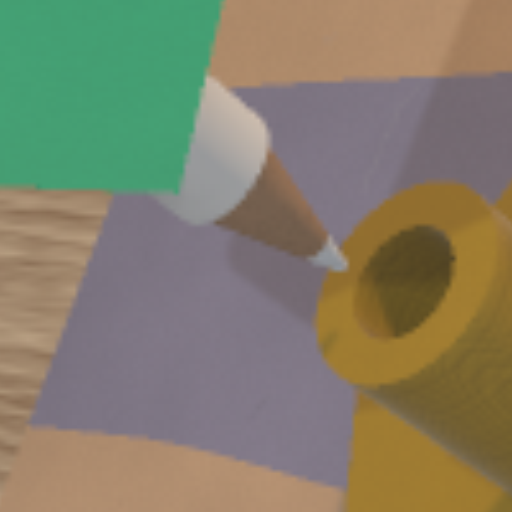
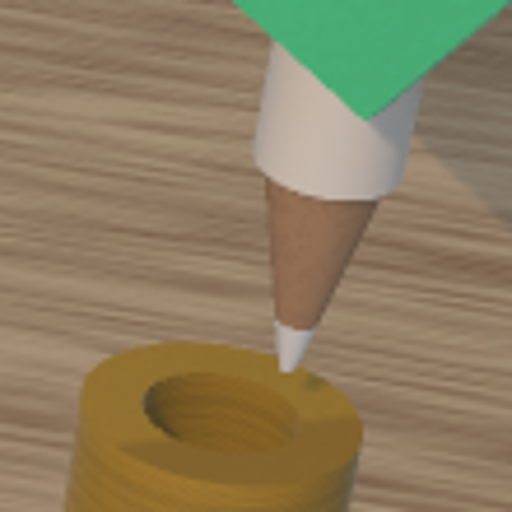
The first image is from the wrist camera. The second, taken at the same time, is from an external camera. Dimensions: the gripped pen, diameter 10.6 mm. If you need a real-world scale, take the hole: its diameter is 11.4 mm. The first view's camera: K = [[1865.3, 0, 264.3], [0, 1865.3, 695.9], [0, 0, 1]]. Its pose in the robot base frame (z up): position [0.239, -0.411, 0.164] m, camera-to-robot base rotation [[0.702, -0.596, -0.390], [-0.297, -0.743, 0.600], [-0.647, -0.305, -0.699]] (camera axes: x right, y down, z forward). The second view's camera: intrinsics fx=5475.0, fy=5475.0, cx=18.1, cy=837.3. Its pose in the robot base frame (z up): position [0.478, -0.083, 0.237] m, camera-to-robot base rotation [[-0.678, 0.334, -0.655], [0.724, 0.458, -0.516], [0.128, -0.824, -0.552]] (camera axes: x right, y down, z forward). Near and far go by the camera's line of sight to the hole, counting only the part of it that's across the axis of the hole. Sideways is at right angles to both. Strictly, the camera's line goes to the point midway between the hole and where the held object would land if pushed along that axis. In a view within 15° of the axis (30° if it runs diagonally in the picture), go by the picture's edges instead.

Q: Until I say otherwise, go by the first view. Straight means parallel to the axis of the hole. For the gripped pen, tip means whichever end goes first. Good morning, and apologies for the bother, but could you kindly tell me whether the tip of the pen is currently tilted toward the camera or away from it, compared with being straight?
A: Toward
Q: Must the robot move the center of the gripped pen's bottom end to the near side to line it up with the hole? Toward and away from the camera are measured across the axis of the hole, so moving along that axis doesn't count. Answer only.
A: yes
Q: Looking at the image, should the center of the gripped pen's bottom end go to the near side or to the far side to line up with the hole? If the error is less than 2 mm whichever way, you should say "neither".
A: near side
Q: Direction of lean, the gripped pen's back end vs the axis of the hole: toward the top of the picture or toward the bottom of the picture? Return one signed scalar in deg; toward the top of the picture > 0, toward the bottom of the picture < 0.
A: 1
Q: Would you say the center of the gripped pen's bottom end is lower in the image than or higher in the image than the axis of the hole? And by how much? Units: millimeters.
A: lower, 2.1 mm
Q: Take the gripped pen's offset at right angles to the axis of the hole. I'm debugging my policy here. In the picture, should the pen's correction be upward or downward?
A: Upward
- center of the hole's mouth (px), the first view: (402, 282)
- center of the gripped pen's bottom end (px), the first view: (342, 267)
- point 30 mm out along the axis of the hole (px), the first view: (177, 108)
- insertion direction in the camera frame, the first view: [0.65, 0.30, 0.70]
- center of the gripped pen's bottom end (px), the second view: (286, 369)
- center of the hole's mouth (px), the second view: (221, 412)
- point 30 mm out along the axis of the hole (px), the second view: (287, 29)
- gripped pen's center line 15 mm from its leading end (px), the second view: (323, 184)
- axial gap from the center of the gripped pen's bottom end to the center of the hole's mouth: 3.9 mm
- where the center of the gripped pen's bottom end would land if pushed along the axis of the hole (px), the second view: (278, 417)
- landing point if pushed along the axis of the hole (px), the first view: (368, 286)
